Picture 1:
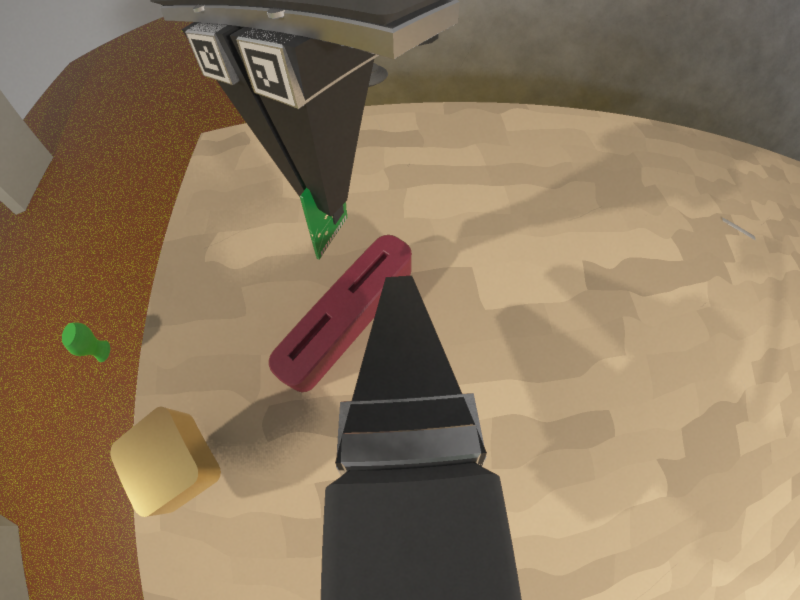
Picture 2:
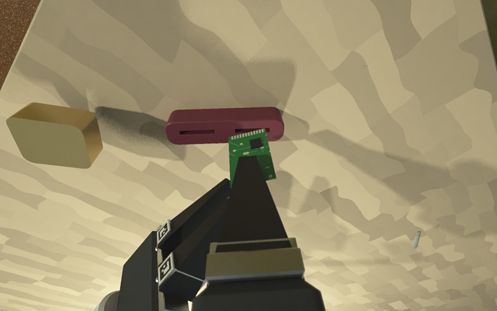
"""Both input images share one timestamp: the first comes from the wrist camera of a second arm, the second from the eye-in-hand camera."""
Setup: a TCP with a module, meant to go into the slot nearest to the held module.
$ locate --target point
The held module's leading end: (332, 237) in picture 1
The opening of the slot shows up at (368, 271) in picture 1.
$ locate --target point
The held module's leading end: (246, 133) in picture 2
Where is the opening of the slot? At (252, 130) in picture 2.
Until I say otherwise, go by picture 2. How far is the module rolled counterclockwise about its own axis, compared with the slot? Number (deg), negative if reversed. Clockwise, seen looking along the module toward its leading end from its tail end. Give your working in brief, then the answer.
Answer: Across its leading end, its midline runs from (228, 137) to (265, 128)
Matched to the slot, that would run from (227, 134) to (265, 132)
So it's rolled about 13° counterclockwise
Answer: 13
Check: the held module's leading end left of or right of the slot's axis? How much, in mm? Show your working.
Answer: Leading end at (246, 133), slot at (252, 130)
Gap along the axis ≈ 25.8 mm
Pushed straight in, it lands at (245, 115)
Its miss has a component of 5.8 px left
Scale that way ≈ 1.22 px/mm
Offset = 5.8 / 1.22 = 4.8 mm
Answer: 4.8 mm left
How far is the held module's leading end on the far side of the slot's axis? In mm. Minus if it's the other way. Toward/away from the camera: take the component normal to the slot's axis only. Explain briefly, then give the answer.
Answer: Picture 2: leading end at (246, 133), slot at (252, 130)
Picture 1: leading end at (332, 237), slot at (368, 271)
Let g be the gap along the axis, d the offset away from picture 2's camera, and s the offset to the right in picture 2
s ≈ -4.7 mm
In picture 2 it looks 1.5 mm out along the axis: 0.55 g + 0.83 d + 0.02 s = 1.5
In picture 1 it looks 19.3 mm out along the axis: 0.48 g - 0.64 d + 0.6 s = 19.3
Solving: g = 25.8 mm, d = -15.2 mm
Answer: -15.2
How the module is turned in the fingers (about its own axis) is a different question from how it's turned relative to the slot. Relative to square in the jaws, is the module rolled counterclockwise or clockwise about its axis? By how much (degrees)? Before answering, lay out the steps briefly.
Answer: Across its leading end, its midline runs from (228, 137) to (265, 128)
Square in the fingers, that would run from (228, 135) to (265, 131)
So it's rolled about 11° counterclockwise
Answer: 11 deg counterclockwise
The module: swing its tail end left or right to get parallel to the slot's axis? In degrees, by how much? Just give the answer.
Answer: 2 deg left
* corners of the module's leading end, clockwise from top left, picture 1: (344, 216), (347, 217), (319, 260), (316, 258)
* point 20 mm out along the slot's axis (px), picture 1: (364, 251)
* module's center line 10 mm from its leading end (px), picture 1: (330, 225)
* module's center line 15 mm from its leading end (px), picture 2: (248, 147)
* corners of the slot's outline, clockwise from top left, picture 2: (235, 129), (270, 128), (269, 132), (235, 133)
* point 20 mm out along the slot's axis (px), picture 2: (254, 145)
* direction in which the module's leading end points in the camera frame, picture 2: [-0.09, -0.68, 0.72]
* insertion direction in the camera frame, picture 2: [-0.05, -0.63, 0.77]
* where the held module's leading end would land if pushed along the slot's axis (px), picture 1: (341, 263)
